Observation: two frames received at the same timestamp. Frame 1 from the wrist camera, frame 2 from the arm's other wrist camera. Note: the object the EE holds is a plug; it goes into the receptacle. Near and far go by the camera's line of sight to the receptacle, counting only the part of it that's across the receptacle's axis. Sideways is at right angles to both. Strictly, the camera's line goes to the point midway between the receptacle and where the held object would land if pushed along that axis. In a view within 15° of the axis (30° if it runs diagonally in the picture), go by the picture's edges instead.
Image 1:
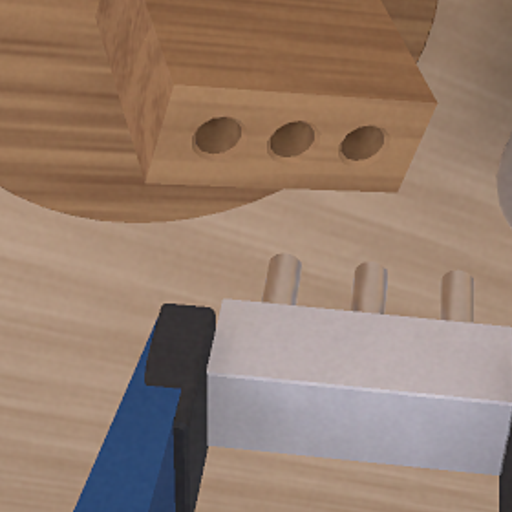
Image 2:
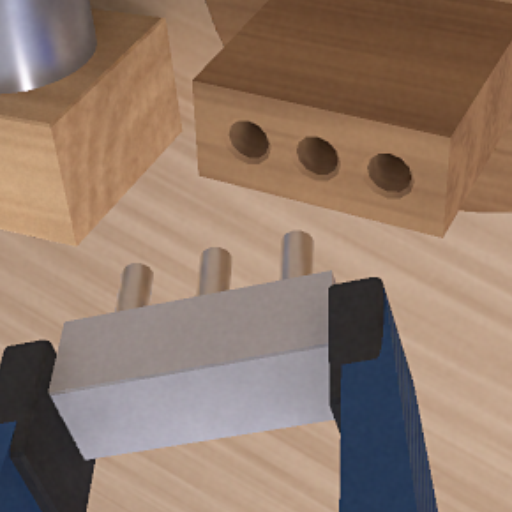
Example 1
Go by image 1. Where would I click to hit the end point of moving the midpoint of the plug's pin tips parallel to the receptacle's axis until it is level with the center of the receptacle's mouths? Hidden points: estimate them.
(312, 142)

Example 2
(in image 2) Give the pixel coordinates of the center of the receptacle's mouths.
(315, 158)

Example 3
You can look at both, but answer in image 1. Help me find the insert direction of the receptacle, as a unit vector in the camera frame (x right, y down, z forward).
[-0.29, -0.68, 0.67]

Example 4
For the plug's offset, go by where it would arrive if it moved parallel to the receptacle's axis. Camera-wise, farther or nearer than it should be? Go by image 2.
Farther

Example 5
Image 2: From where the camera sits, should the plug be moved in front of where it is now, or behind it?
in front

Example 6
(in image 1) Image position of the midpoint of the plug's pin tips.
(371, 274)

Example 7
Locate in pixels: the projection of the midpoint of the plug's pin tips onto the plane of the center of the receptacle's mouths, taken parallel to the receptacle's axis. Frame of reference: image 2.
(297, 155)

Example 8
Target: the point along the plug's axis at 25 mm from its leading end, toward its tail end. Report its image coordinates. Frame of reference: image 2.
(204, 384)

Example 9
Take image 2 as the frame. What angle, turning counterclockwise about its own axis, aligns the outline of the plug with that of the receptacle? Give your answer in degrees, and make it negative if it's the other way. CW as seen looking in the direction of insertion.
-15

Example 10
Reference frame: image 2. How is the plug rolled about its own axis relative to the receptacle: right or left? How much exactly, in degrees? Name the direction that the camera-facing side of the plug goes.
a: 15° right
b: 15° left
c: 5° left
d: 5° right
b

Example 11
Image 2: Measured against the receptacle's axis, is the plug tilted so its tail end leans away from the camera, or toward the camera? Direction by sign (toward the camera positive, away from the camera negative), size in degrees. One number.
12

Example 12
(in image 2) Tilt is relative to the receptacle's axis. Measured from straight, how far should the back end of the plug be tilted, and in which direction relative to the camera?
12°, away from the camera

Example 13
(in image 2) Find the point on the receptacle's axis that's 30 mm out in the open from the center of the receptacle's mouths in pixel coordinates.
(231, 269)

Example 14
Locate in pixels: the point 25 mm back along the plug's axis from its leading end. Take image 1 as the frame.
(358, 404)

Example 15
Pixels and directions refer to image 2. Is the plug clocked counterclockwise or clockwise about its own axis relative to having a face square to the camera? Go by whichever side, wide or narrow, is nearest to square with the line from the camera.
counterclockwise

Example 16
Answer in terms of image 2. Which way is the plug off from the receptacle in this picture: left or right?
left

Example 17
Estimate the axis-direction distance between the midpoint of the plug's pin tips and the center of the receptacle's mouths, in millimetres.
28.5 mm

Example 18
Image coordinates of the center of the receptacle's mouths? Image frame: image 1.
(293, 142)

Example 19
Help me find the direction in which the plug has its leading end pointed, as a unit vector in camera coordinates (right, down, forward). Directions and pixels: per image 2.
[0.09, -0.61, 0.79]

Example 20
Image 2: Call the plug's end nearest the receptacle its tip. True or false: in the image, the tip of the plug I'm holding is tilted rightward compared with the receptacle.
False

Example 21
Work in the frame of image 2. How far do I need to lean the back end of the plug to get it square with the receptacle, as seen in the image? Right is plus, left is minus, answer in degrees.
-20°

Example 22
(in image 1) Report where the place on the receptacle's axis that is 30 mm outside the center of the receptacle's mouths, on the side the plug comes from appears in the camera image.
(353, 283)

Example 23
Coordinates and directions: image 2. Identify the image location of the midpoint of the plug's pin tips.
(216, 259)

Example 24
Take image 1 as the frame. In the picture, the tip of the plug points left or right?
right
